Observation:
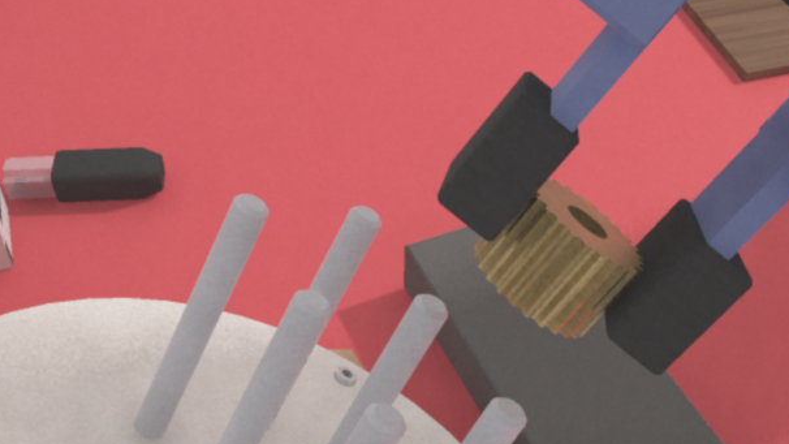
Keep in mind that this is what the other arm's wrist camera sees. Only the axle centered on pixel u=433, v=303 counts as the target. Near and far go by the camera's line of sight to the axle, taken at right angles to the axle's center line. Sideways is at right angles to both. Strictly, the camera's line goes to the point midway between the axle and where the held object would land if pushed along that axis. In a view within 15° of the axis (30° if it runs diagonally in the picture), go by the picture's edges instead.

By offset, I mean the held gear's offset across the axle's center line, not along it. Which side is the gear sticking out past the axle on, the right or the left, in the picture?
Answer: right

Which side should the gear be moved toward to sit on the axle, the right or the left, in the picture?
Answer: left

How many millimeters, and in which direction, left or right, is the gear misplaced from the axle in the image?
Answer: 11.6 mm, right

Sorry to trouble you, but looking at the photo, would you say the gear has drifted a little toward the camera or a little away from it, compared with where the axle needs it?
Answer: toward

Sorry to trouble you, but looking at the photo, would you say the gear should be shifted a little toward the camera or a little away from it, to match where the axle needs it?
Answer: away

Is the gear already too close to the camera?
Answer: Yes

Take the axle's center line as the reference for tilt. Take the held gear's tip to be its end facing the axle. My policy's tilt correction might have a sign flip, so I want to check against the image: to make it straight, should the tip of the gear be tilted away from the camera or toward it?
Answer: The tip should be tilted away from the camera.

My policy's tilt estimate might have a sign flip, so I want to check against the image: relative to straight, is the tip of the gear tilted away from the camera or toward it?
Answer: The tip is tilted toward the camera.

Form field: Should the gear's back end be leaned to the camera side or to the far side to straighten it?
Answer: The back end should be leaned 6° to the camera side.

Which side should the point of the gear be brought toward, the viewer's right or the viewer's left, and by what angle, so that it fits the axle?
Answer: The viewer's right, 7°
